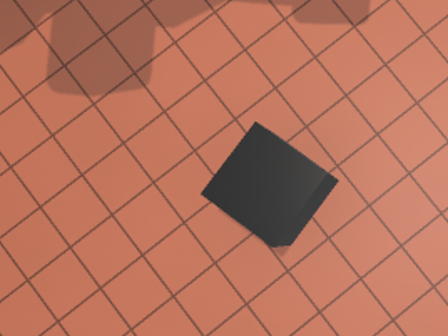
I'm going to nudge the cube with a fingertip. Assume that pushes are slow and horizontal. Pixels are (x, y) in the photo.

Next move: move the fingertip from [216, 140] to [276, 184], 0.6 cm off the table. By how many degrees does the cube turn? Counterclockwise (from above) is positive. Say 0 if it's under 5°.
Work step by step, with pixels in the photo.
In the photo, it goes mostly right.
The center of mass is at [274, 186]. Projected to the push's height, it's at [281, 188].
The push's line passes through the center of mass.
Pushing right, through the center of mass, slides it with almost no turn.
Answer: 0
